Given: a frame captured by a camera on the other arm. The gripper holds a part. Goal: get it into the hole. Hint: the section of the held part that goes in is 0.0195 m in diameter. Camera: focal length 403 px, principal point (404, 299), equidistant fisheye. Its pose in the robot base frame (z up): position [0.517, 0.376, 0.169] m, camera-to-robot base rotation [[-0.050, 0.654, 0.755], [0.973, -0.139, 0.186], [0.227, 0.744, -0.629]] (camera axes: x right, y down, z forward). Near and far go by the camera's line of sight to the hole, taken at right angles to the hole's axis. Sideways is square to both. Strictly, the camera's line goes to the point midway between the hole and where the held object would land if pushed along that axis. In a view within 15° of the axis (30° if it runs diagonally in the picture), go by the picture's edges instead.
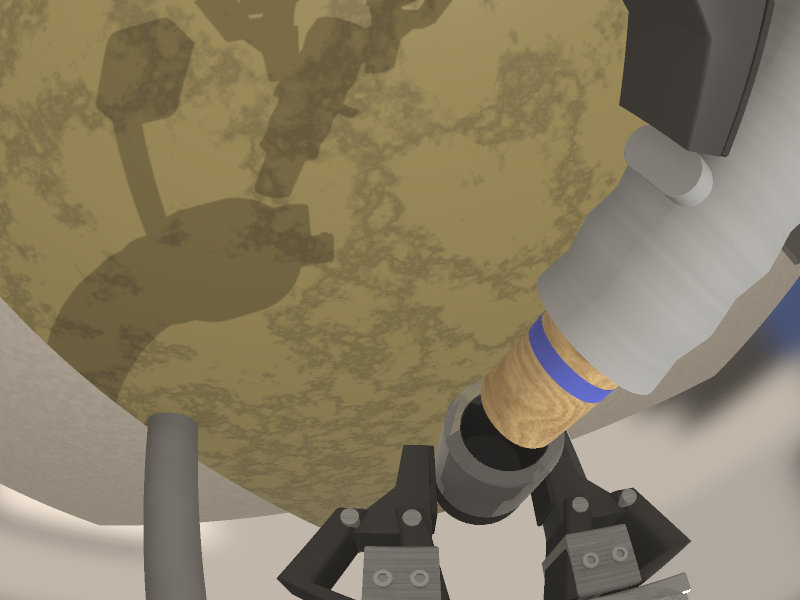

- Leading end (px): (517, 410)
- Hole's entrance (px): (506, 428)
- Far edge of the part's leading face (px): (524, 385)
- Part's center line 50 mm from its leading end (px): (693, 221)
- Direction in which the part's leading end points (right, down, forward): [-0.46, 0.71, 0.54]
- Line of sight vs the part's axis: 56°
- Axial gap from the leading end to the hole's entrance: 13.1 mm
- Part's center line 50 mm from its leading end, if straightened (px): (606, 194)
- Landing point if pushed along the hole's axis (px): (502, 438)
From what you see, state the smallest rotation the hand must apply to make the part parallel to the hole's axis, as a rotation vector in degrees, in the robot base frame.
[-2, 0, 26]
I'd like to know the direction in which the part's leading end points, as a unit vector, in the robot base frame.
[0.89, -0.44, 0.08]
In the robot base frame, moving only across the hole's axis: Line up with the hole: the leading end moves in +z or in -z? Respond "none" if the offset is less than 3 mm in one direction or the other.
none
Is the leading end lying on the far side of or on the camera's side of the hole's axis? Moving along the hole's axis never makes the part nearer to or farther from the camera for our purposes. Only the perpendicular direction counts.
Camera's side
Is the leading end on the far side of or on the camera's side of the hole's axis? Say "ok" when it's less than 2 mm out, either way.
Camera's side
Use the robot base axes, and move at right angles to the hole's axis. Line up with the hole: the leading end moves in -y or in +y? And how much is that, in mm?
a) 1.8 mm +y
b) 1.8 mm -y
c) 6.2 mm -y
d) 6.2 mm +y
a
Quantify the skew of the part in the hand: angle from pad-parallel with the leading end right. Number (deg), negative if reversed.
-26
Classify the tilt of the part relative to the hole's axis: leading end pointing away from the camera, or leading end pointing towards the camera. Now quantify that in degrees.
Towards, 19°
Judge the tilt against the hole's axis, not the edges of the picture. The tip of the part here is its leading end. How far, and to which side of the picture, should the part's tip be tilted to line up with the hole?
18° to the right
